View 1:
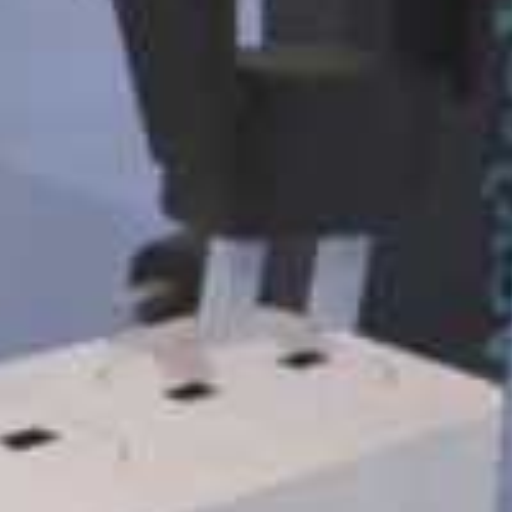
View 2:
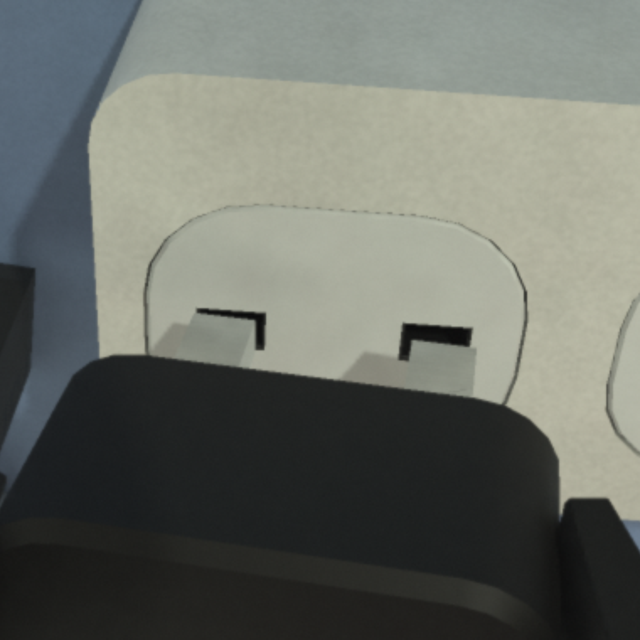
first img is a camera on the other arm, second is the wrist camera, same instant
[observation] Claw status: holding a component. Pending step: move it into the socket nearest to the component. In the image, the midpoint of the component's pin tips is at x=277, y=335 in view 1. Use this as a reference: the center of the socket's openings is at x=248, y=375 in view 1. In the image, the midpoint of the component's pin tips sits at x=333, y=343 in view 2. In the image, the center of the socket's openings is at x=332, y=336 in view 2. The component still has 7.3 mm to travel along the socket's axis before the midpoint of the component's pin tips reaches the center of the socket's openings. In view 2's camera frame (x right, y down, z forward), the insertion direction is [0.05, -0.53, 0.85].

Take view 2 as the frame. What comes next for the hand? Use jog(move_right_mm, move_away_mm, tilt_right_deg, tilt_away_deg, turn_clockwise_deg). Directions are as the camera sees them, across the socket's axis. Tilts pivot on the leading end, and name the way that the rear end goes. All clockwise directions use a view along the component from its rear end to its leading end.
jog(-0.1, 5.1, 7, 3, 2)
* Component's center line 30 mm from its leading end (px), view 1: x=314, y=120
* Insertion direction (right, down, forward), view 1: [-0.06, 0.93, 0.36]
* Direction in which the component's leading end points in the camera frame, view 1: [-0.17, 0.94, 0.30]
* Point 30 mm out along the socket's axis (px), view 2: x=320, y=558
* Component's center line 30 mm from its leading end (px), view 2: x=274, y=570
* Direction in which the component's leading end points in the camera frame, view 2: [0.17, -0.48, 0.86]
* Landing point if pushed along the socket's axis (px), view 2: x=335, y=299
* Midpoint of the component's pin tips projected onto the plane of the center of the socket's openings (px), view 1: x=274, y=385
